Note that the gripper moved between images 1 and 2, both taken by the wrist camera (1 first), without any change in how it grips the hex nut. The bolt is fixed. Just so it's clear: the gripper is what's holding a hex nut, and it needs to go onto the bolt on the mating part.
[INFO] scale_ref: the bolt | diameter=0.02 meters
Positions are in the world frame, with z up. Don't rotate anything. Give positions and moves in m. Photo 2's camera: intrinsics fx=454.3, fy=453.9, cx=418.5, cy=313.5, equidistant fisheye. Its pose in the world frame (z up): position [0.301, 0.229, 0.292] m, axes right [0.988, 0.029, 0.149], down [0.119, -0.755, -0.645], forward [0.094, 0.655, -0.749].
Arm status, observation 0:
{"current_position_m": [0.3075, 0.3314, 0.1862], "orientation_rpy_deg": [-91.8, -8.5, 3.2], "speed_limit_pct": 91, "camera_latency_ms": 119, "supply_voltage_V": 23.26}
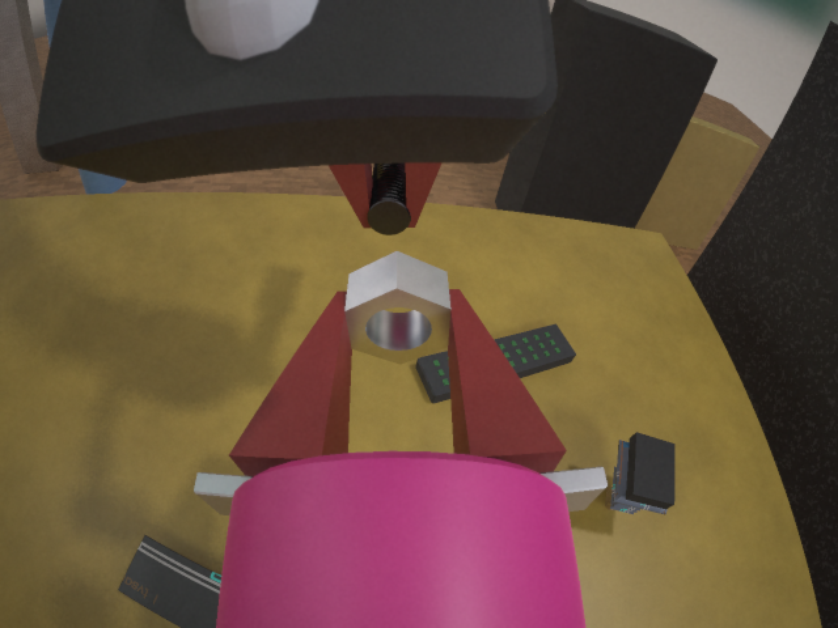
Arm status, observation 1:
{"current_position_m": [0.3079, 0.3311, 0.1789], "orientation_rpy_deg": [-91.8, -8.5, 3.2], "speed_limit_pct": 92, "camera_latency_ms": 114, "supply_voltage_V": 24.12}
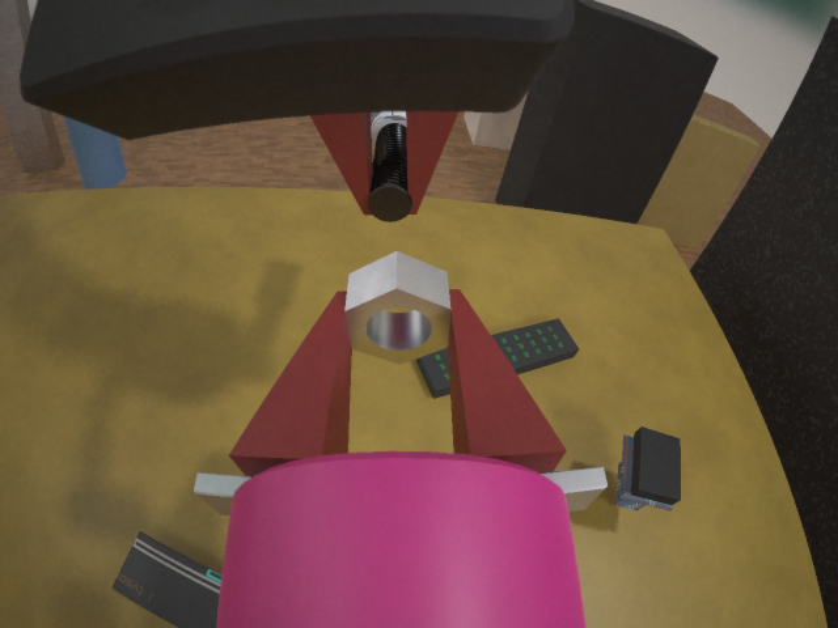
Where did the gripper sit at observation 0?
[0.3075, 0.3314, 0.1862]
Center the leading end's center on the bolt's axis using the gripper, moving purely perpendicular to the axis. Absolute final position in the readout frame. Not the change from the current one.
[0.3029, 0.3309, 0.1787]
